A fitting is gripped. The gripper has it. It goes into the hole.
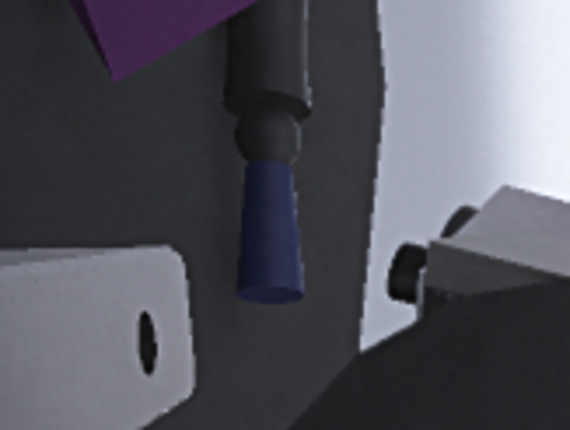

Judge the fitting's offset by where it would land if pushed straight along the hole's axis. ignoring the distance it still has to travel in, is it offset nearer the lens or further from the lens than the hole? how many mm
nearer the lens, 7 mm

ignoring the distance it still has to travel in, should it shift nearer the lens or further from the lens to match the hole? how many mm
further from the lens, 7 mm

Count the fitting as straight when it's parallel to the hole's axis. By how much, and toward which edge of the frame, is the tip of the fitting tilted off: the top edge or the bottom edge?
17° toward the top edge

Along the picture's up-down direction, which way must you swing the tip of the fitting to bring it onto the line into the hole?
Downward

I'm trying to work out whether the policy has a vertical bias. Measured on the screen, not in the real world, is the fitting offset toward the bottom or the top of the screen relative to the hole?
Top

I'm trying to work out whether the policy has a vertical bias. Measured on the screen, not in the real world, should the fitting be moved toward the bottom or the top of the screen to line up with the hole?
Bottom

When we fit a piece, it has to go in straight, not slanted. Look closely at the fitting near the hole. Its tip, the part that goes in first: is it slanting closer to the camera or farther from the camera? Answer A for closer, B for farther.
B

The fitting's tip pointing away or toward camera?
away
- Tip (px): [398, 270]
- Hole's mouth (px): [147, 343]
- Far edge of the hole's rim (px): [156, 342]
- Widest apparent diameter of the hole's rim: 66 px
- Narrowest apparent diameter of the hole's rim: 19 px
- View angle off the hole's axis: 76°
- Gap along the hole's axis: 26 mm
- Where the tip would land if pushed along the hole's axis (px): [122, 277]
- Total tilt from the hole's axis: 22°
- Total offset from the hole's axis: 10 mm
